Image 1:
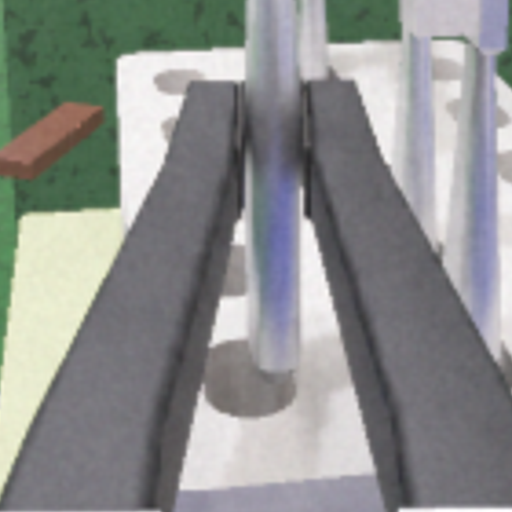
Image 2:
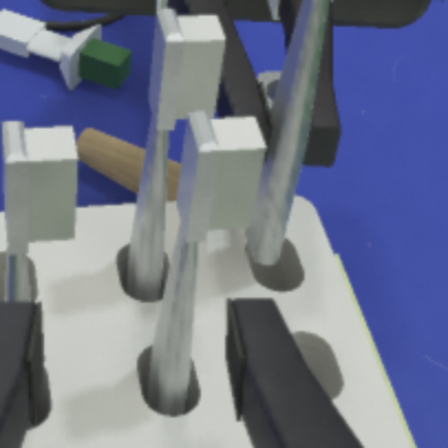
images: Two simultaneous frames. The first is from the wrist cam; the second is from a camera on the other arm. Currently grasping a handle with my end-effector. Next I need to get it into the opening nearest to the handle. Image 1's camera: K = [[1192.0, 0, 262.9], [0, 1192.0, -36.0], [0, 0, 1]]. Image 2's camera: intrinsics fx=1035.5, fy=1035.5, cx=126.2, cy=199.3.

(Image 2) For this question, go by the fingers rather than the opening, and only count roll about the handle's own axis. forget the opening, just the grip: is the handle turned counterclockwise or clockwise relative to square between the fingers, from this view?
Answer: counterclockwise
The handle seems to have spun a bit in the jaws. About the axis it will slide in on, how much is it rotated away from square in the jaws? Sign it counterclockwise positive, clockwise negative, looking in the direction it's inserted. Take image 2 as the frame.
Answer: 8.1°
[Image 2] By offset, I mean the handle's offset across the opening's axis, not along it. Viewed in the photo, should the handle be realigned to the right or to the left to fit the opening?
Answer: Right
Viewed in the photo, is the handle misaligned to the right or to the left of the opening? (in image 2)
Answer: Left
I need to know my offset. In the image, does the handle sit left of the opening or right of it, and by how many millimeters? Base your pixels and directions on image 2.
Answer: Left of it, 4.1 mm
